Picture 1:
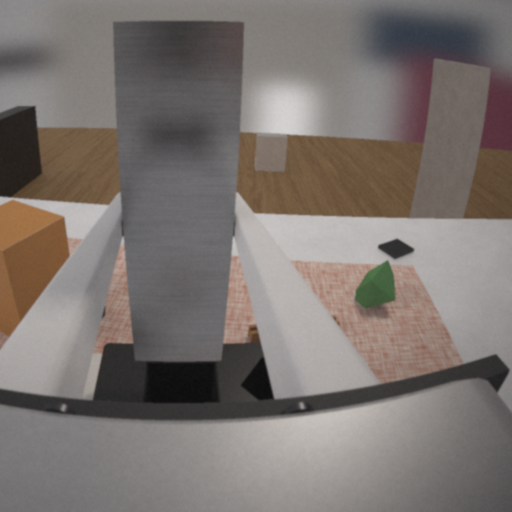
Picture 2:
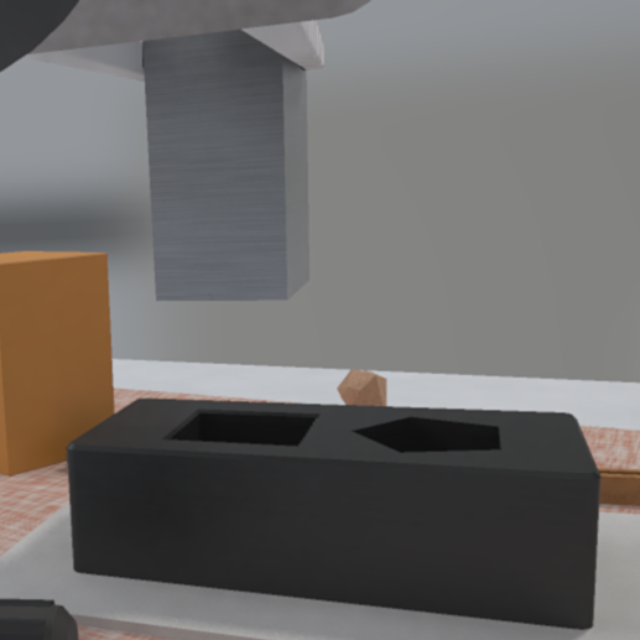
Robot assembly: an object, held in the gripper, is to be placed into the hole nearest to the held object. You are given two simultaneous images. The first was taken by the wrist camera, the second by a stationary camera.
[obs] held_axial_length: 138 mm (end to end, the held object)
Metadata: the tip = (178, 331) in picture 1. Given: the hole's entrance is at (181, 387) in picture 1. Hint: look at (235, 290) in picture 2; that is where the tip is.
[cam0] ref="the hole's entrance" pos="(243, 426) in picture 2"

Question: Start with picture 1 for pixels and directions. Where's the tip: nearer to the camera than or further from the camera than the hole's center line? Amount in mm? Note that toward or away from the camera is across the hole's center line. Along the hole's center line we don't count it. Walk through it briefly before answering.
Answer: Picture 1: tip at (178, 331), hole at (181, 387)
Picture 2: tip at (235, 290), hole at (243, 426)
Let g be the gap along the axis, d the offset away from picture 1's camera, and s the offset to the right in picture 1
s ≈ -1.9 mm
In picture 1 it looks 27.2 mm out along the axis: 0.63 g + 0.78 d + 0.01 s = 27.2
In picture 2 it looks 41.2 mm out along the axis: 0.97 g + 0.24 d - 0.06 s = 41.2
Solving: g = 42.1 mm, d = 0.9 mm
So: 0.9 mm further

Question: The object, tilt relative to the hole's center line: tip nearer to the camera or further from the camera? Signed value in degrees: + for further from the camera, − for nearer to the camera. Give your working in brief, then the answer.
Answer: If it were straight, the object would be seen about 47° from end-on
It's seen about 44° from end-on
Its upper end leans 47 - 44 = 3° nearer to the camera, so its tip points further from the camera
So: 3
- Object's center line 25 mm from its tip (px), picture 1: (178, 292)
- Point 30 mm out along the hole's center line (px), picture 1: (181, 350)
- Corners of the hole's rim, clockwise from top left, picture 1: (148, 361), (214, 361), (219, 413), (143, 414)
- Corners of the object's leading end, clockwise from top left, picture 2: (155, 301), (191, 281), (309, 280), (287, 300)
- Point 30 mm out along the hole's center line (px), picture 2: (241, 330)
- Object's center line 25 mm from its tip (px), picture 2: (232, 206)
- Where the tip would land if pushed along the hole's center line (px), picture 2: (238, 425)
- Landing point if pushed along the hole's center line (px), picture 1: (178, 386)
